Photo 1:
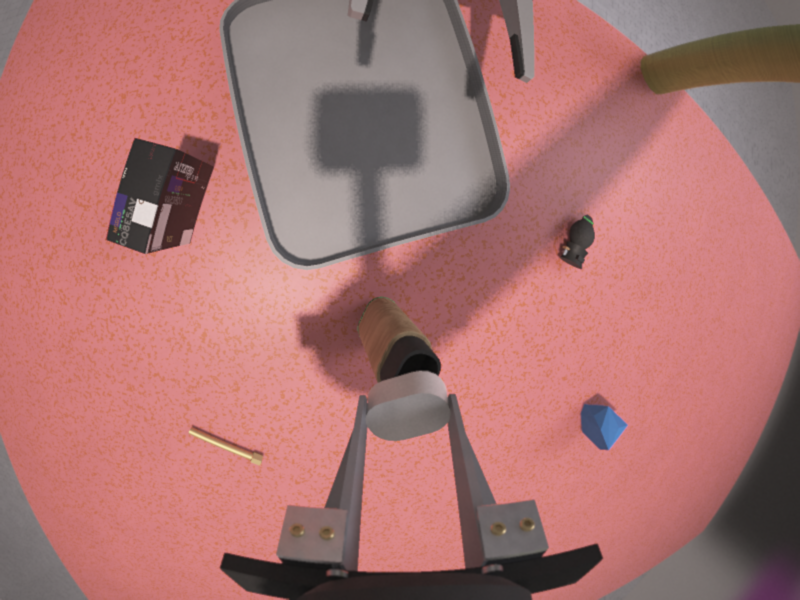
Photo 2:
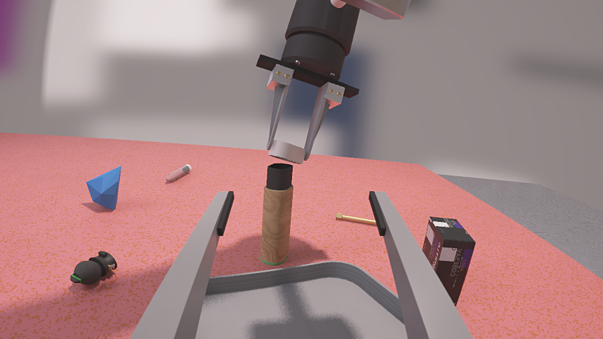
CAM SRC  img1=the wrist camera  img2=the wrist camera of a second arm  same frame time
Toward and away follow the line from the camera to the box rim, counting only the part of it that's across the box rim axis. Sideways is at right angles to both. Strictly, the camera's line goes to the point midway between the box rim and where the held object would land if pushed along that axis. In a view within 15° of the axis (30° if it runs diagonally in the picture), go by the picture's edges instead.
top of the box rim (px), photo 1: [414, 380]
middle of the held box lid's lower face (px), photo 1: [407, 396]
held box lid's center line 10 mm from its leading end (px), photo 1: [407, 412]
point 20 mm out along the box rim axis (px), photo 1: [428, 402]
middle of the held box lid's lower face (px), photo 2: [285, 159]
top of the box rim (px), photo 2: [280, 166]
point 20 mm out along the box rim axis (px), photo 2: [282, 144]
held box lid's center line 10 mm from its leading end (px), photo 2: [288, 149]
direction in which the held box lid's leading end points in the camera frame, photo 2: [-0.25, 0.97, -0.06]
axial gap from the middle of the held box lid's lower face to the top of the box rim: 5.3 mm
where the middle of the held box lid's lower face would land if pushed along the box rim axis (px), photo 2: [284, 165]
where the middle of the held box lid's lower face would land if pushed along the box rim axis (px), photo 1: [404, 390]
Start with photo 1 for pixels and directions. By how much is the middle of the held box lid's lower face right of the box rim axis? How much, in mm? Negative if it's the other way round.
-6.2
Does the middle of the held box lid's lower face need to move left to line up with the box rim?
no
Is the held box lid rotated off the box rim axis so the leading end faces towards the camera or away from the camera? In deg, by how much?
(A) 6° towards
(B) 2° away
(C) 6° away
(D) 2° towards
A
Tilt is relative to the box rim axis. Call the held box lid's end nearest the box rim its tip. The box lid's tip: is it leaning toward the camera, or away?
toward
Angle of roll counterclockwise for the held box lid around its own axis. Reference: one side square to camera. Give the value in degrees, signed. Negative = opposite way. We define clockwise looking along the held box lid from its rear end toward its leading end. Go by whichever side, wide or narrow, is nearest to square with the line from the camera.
+18
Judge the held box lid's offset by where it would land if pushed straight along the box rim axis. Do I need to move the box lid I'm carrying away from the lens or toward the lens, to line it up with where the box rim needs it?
I need to move it toward the lens.
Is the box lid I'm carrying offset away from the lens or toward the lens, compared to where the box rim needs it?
It's offset away from the lens.
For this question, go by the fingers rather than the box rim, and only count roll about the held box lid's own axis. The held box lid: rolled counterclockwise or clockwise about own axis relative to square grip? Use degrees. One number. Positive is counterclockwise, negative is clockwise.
+20
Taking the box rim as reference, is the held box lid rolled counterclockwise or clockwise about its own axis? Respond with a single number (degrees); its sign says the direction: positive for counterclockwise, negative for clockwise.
-41
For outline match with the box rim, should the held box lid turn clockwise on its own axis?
no
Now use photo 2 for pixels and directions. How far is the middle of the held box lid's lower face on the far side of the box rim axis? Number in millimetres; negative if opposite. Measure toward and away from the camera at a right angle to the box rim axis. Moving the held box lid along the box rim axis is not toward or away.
+5.0
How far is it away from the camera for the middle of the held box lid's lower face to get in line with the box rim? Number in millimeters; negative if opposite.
-5.0
